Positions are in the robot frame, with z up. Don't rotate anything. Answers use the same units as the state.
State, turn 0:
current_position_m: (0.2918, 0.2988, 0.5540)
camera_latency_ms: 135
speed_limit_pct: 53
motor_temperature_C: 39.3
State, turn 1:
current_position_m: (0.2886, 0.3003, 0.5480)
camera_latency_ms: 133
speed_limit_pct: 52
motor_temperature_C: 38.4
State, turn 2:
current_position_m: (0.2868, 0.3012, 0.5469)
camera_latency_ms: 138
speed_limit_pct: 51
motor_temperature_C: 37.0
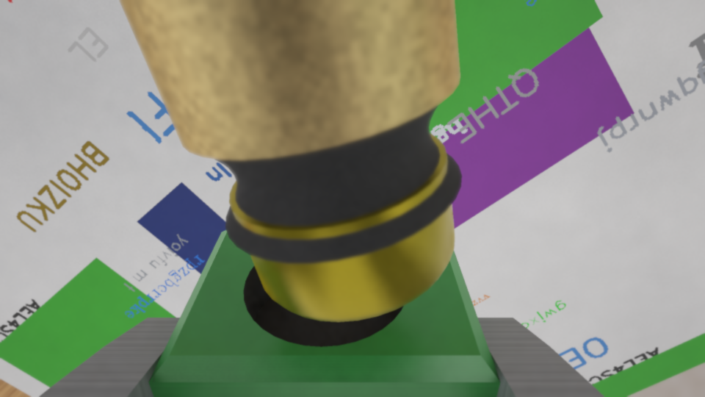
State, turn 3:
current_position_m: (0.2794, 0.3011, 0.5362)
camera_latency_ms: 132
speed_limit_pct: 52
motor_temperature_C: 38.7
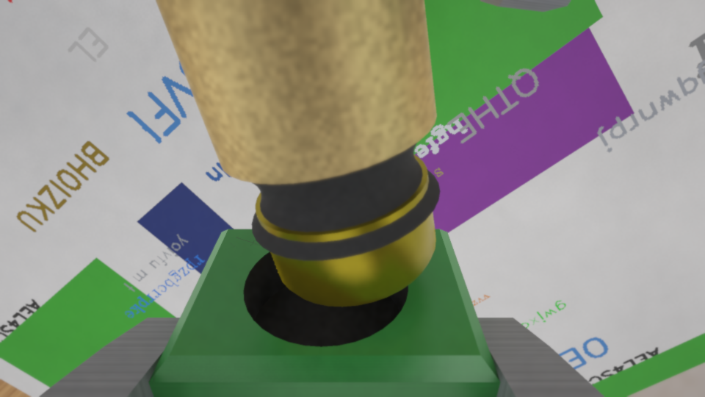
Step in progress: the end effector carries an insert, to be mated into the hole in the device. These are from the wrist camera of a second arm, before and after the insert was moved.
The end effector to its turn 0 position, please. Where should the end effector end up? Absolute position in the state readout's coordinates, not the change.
(0.2918, 0.2988, 0.5540)
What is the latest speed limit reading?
52%
